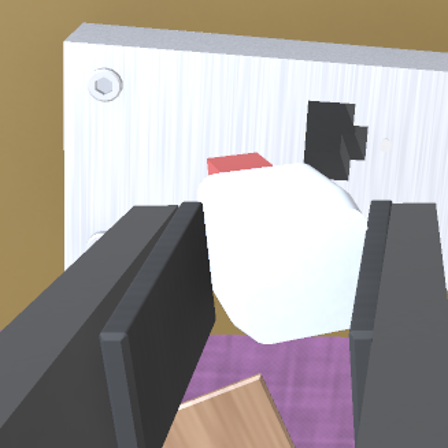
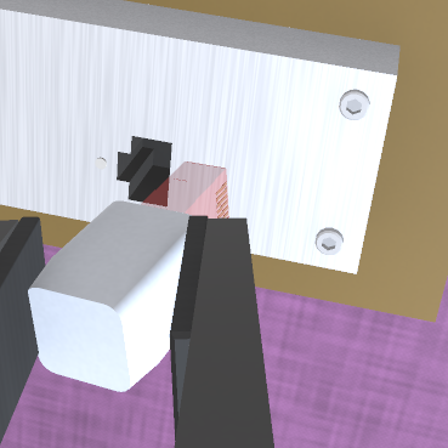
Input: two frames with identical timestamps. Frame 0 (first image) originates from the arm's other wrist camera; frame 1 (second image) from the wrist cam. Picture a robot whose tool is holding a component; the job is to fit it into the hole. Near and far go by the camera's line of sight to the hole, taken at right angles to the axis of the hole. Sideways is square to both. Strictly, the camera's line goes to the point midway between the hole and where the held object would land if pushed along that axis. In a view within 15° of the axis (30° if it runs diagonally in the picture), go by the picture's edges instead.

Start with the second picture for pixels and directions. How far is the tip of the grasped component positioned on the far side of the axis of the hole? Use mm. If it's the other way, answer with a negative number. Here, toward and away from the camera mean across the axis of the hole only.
-9.5
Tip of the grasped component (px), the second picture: (208, 198)
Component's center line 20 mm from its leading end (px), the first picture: (272, 236)
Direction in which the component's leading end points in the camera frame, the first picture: [-0.39, -0.22, 0.89]

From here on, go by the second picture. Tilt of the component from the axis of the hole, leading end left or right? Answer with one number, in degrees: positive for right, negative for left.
9

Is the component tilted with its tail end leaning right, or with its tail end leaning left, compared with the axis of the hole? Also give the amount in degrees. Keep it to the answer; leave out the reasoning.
9 degrees left
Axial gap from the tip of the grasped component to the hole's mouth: 14.3 mm

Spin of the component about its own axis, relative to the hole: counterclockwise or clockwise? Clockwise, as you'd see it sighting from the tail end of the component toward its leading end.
Counterclockwise

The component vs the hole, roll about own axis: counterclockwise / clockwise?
Counterclockwise
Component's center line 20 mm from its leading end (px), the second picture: (142, 270)
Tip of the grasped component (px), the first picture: (235, 197)
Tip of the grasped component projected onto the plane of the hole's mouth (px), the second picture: (228, 161)
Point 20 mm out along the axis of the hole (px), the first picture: (340, 183)
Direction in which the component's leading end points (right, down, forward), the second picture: [0.40, -0.48, 0.78]

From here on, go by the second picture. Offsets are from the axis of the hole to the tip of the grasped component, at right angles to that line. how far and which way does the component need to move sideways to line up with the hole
10.1 mm left

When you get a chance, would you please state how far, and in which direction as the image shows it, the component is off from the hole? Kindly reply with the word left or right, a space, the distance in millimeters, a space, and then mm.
right 10.1 mm
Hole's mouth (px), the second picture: (149, 171)
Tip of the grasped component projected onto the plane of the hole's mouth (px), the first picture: (237, 165)
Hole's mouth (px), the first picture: (328, 141)

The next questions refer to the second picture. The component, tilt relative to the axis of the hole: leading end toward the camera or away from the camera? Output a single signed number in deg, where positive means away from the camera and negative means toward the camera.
-11

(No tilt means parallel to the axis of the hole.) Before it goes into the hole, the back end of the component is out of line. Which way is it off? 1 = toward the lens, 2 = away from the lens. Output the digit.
2
